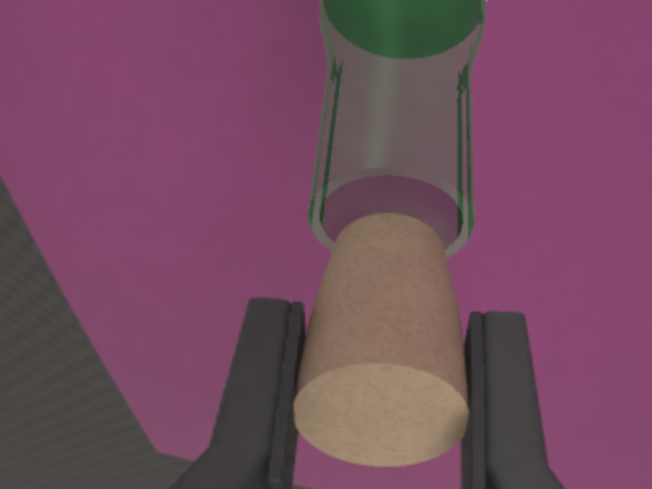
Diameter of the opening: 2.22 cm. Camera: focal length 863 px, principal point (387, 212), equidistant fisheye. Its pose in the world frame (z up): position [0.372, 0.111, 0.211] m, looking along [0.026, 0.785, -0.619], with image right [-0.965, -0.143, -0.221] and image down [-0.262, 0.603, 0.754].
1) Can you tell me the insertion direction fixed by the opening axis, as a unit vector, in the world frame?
[0.18, 0.00, -0.98]

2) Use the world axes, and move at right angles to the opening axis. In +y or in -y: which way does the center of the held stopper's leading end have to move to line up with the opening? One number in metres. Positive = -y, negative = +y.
0.003

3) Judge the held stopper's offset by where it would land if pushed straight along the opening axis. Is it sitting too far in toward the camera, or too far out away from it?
Too far out away from it

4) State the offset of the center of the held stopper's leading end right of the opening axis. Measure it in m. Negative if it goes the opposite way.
0.000

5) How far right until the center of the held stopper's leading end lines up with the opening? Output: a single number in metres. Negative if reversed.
0.000

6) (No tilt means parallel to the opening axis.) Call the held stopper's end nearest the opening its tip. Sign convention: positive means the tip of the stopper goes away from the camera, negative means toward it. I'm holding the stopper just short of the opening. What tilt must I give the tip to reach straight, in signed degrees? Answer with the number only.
-11

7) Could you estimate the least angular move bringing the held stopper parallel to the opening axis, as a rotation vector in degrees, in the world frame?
[-11, -1, -2]
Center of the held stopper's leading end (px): (389, 255)
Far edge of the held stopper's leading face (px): (386, 294)
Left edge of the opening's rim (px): (319, 217)
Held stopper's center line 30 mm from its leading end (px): (381, 413)
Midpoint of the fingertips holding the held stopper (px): (385, 332)
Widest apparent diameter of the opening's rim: 143 px
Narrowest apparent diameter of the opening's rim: 87 px
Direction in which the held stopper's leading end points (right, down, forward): [0.04, -0.65, 0.76]
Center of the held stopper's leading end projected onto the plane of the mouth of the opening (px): (390, 233)
